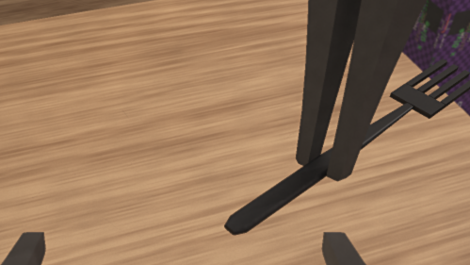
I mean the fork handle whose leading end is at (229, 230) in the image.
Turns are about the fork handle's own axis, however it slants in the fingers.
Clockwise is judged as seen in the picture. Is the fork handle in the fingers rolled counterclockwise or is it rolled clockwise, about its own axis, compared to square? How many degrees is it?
clockwise, 9.4 degrees

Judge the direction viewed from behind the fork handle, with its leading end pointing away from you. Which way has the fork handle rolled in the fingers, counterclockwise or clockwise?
counterclockwise

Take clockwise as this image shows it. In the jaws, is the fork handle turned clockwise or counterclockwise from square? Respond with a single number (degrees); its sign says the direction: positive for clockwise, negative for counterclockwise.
9.4
